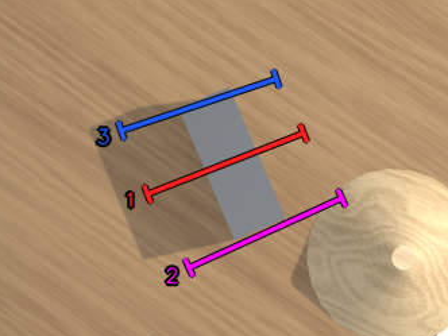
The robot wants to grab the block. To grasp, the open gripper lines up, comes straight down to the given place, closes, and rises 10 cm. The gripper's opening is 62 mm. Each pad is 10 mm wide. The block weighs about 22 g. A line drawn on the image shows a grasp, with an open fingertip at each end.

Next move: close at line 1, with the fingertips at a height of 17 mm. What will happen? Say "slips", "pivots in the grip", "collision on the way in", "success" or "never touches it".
success
